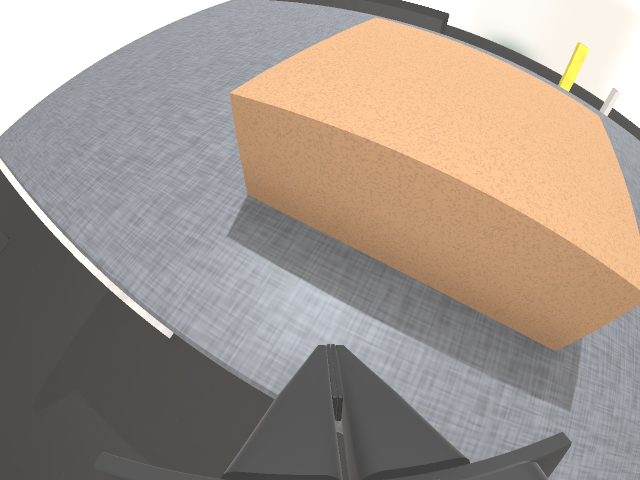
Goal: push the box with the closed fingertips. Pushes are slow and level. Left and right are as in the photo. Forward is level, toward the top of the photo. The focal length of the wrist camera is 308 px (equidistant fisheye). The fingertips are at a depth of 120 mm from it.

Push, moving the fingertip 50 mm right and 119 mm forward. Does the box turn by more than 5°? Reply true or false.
true

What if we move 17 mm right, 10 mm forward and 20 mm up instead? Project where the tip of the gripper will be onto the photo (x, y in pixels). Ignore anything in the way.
[379, 317]

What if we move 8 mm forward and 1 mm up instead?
[330, 336]

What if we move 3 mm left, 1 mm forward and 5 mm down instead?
[321, 355]

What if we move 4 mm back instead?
[329, 365]

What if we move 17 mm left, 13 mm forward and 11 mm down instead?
[291, 333]
